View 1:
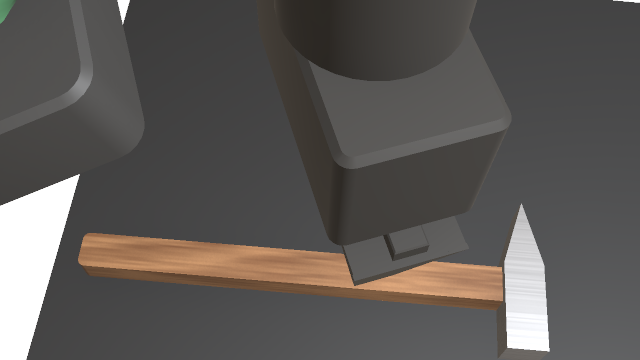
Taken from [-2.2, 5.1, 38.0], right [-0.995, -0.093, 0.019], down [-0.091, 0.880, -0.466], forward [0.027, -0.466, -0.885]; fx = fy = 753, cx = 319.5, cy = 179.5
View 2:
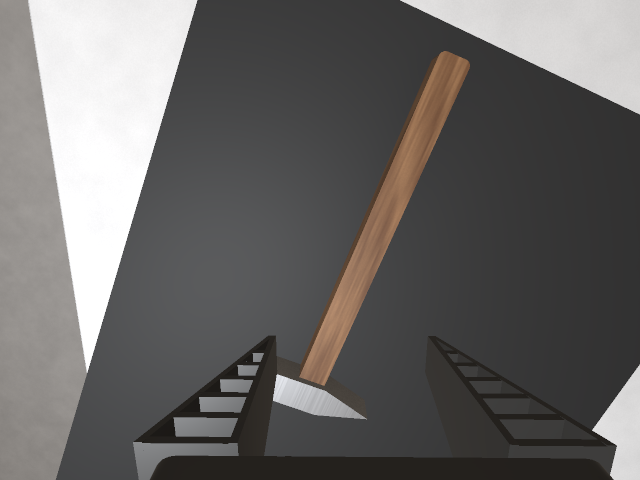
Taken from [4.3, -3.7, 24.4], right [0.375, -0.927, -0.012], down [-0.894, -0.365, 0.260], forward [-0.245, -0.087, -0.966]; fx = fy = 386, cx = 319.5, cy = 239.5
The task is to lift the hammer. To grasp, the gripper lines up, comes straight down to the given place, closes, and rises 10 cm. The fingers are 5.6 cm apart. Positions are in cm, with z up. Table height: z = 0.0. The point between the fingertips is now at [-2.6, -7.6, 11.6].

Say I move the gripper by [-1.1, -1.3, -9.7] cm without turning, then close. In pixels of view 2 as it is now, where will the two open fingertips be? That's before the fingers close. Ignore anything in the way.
[308, 291] and [398, 291]

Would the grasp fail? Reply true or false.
true
